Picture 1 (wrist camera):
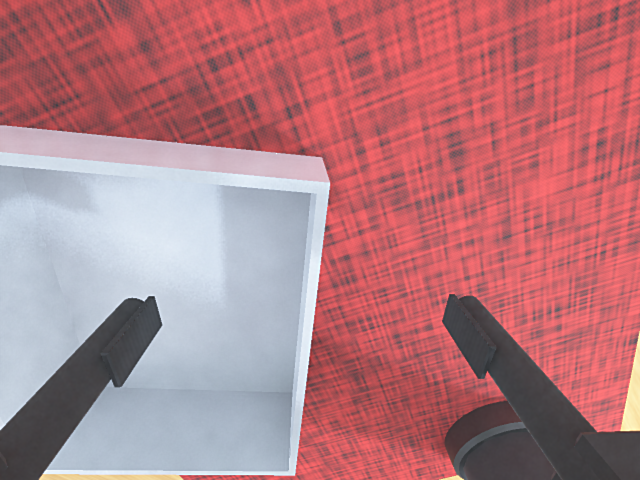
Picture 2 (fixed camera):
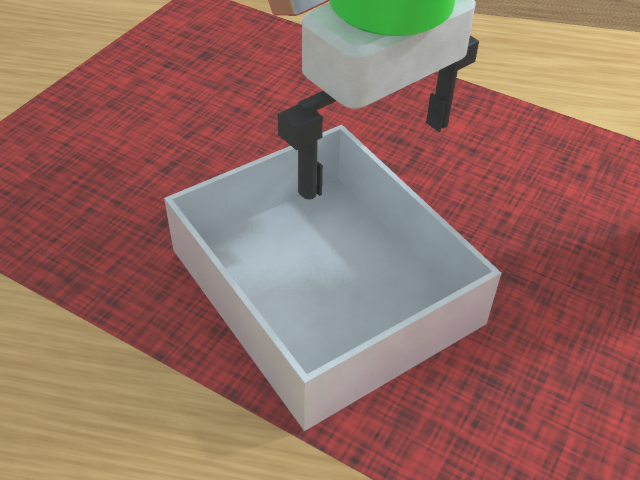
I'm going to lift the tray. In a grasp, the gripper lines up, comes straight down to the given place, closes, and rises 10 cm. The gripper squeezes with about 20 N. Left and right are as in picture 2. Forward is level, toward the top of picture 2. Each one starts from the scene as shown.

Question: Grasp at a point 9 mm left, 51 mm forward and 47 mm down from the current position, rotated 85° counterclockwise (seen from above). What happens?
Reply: The fingers miss it, and close on air.

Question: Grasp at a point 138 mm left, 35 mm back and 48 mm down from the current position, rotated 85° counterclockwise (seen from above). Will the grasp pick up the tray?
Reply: No.

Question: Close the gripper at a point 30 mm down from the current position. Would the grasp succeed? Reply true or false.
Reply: true
